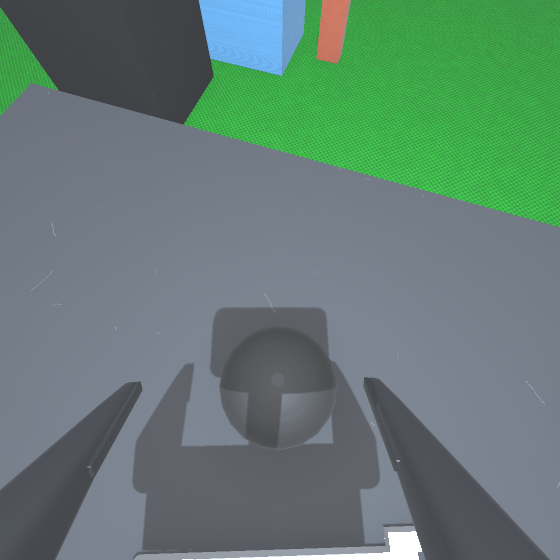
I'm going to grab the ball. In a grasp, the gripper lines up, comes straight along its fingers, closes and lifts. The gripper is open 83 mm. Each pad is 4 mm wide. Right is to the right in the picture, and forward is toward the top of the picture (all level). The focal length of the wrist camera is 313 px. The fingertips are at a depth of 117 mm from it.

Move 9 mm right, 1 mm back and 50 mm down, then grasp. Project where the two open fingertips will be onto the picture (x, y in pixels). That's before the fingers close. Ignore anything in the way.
(198, 394) and (357, 391)

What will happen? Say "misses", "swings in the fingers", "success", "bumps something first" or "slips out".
success
